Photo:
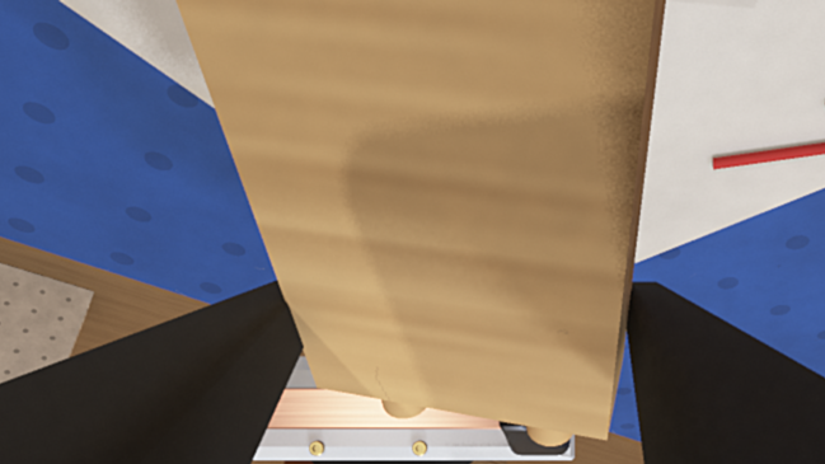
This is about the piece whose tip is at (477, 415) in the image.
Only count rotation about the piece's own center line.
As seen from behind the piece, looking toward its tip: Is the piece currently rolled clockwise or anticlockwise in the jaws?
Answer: clockwise

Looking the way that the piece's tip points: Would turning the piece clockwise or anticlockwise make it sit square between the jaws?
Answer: anticlockwise

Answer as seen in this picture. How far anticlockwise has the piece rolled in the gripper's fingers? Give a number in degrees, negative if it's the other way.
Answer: -12

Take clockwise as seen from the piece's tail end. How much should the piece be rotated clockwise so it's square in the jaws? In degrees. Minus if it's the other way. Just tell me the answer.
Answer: -12
